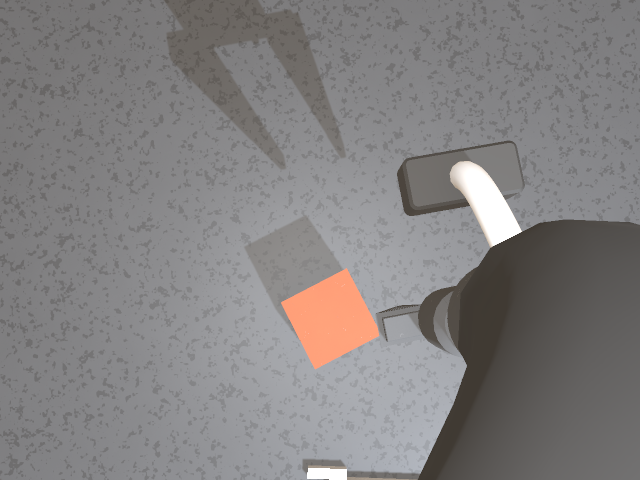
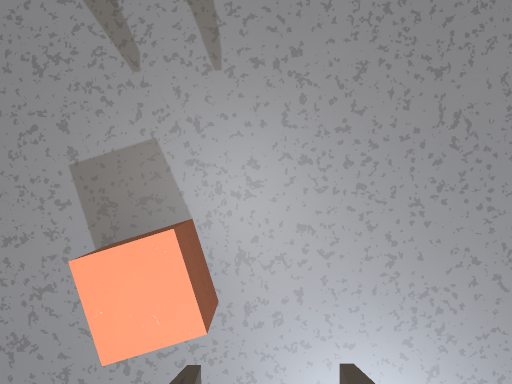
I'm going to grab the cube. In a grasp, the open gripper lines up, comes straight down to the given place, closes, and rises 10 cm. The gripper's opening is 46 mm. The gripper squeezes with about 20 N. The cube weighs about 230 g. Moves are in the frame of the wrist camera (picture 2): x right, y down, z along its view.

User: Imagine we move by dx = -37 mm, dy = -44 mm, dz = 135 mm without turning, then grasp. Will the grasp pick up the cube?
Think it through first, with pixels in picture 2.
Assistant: Open fingertips: (172, 220) and (241, 219)
Their height above the table: 22 mm
Way in: a finger hits the cube at (157, 233).
Answer: No.

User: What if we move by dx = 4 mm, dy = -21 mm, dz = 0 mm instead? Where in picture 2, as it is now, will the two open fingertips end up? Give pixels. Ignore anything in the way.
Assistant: (214, 318) and (353, 316)

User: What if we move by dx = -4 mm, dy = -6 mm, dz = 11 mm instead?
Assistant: (193, 351) and (320, 349)

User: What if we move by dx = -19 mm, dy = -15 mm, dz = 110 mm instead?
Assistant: (194, 272) and (270, 271)
